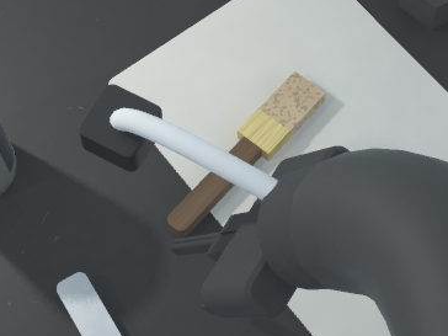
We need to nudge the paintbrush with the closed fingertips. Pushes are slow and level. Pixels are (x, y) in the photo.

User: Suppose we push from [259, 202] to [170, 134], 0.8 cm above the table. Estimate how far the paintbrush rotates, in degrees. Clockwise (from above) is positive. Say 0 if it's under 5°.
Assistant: 44
